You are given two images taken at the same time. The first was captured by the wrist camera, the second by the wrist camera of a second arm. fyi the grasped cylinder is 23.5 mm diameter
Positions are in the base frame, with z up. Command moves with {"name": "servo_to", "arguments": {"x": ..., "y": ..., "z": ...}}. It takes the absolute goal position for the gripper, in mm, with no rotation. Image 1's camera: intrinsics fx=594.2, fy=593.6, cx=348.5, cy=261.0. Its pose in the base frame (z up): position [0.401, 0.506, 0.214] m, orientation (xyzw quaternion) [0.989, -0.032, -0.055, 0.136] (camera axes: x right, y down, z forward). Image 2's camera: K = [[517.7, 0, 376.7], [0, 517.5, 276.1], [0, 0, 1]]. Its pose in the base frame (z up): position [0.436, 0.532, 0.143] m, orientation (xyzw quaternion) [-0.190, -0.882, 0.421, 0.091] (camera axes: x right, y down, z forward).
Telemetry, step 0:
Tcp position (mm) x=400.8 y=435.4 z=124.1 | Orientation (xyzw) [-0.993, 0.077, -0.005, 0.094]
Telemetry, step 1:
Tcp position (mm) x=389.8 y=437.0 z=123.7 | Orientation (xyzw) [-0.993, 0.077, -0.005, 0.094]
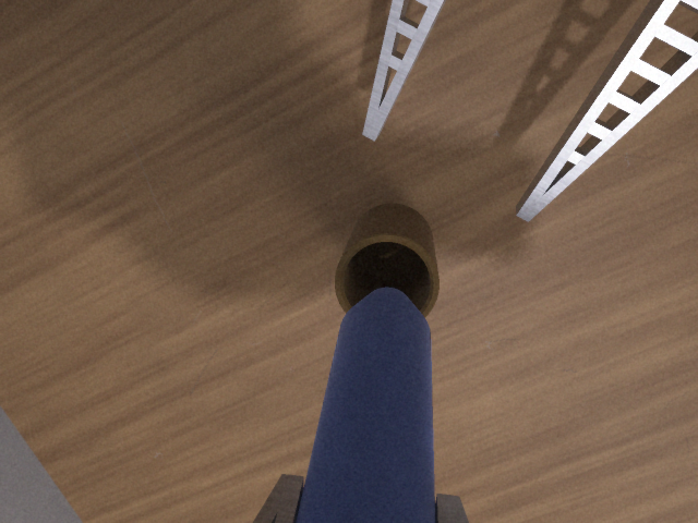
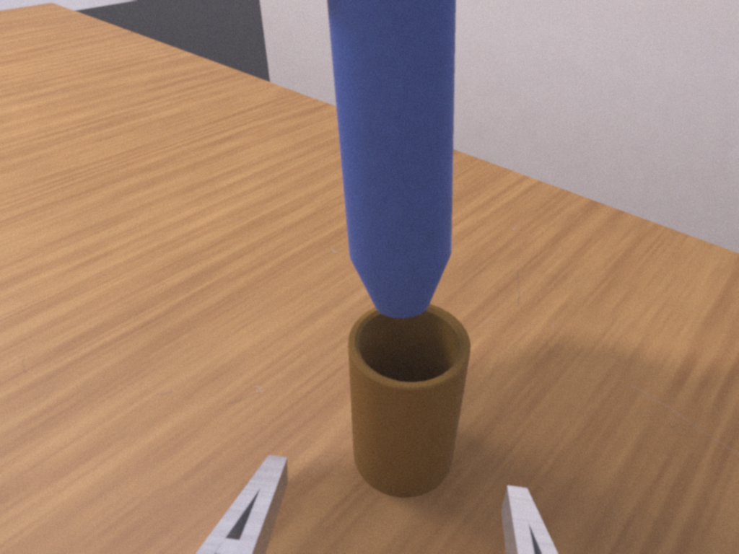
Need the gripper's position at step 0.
x=400.8 y=435.4 z=124.1
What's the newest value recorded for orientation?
[-0.993, 0.077, -0.005, 0.094]
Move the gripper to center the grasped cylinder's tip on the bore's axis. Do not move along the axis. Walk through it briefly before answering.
Now at x=389.8 y=437.0 z=123.7
Move by x=-0.4 y=3.8 z=0.0
x: 389.8 - 0.4 = 389.4
y: 437.0 + 3.8 = 440.8
z: 123.7 + 0.0 = 123.7
=> {"name": "servo_to", "arguments": {"x": 389.4, "y": 440.8, "z": 123.7}}
